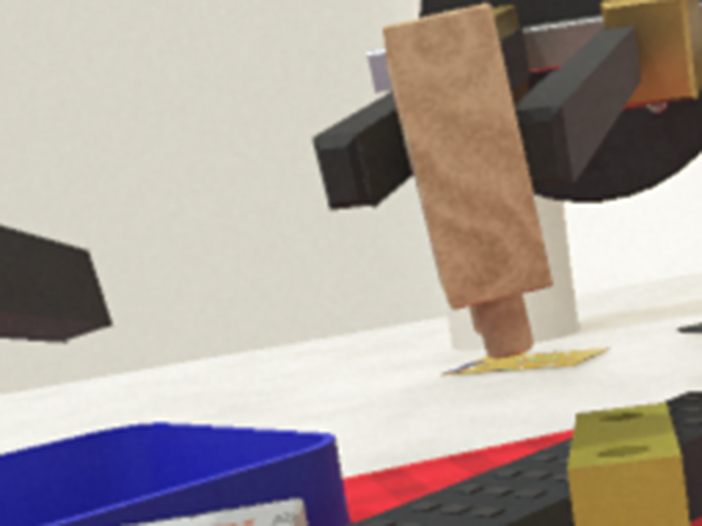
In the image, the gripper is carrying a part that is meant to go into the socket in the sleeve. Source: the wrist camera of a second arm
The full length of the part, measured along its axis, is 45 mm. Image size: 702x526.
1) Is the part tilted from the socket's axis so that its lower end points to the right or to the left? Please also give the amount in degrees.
4.9° right
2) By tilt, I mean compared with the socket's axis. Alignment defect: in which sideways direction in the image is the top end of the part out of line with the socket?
Left
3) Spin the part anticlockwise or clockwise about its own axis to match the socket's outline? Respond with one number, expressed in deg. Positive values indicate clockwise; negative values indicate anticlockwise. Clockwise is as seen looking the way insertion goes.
10.2
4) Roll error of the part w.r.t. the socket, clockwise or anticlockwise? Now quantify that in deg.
10.2° anticlockwise
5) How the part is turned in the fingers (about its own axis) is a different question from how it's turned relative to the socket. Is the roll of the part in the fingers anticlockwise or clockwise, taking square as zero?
Anticlockwise
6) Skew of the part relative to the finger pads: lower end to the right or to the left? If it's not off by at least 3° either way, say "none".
Right
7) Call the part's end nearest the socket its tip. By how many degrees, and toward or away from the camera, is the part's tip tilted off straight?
2.9 degrees, away from the camera.
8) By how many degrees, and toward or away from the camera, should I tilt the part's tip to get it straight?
2.9 degrees, toward the camera.
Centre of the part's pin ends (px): (503,340)
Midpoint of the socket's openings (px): (622,431)
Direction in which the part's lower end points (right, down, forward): [0.22, 0.96, 0.19]
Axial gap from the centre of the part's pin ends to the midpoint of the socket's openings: 16 mm
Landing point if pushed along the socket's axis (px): (518,445)
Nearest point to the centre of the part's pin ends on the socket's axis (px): (608,326)
